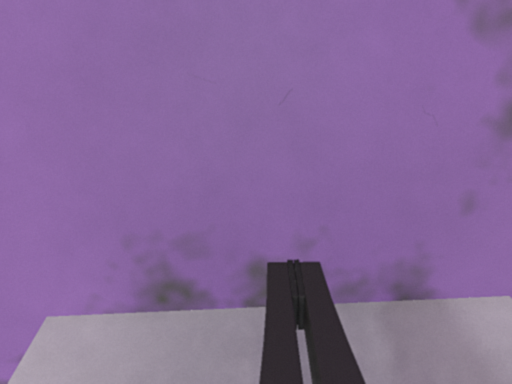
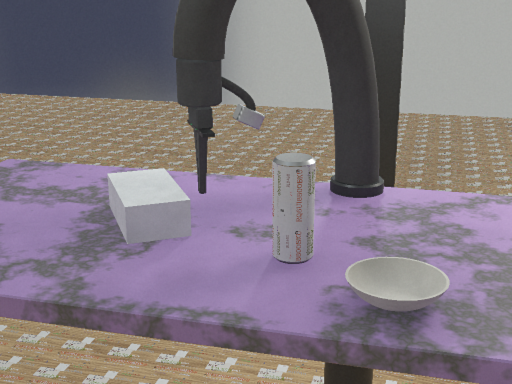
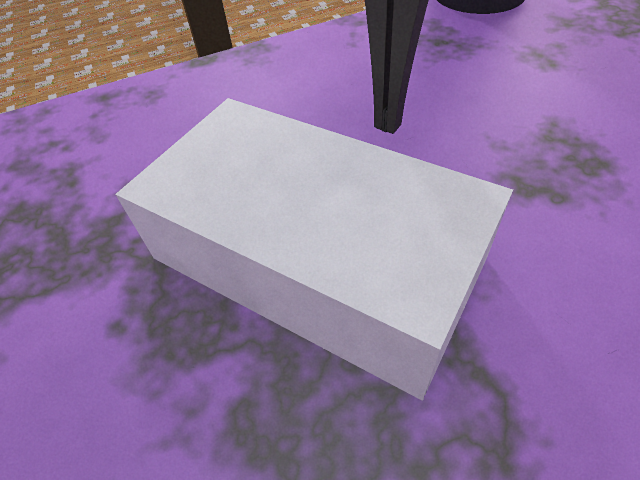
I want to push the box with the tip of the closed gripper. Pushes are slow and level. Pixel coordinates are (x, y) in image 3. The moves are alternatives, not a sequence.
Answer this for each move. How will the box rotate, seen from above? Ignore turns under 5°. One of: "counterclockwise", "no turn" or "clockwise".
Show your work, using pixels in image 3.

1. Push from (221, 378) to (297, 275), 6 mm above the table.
Center of mass: (311, 228)
The line of the push goes through the center of mass.
That leaves almost no lever to turn it.
Answer: no turn

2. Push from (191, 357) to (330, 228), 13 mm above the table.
Center of mass: (311, 228)
The line of the push goes through the center of mass.
That leaves almost no lever to turn it.
Answer: no turn

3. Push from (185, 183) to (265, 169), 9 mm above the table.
Center of mass: (311, 228)
Looking along the push, its line passes 71 mm left of the center of mass.
Pushing on the left turns it clockwise.
Answer: clockwise

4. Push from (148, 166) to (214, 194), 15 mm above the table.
Center of mass: (311, 228)
Looking along the push, its line passes 3 mm left of the center of mass.
That leaves almost no lever to turn it.
Answer: no turn

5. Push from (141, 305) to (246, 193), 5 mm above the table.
Center of mass: (311, 228)
Looking along the push, its line passes 63 mm left of the center of mass.
Pushing on the left turns it clockwise.
Answer: clockwise

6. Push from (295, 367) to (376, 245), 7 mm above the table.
Center of mass: (311, 228)
Looking along the push, its line passes 28 mm right of the center of mass.
Pushing on the right turns it counterclockwise.
Answer: counterclockwise
